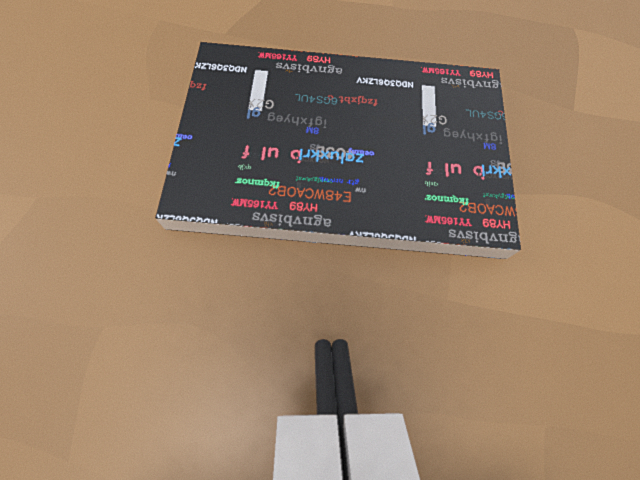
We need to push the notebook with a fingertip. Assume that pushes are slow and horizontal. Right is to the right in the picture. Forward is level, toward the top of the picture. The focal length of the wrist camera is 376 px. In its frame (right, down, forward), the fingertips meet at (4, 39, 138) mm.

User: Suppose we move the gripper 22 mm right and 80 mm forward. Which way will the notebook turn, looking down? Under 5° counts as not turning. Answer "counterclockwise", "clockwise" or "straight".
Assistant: counterclockwise
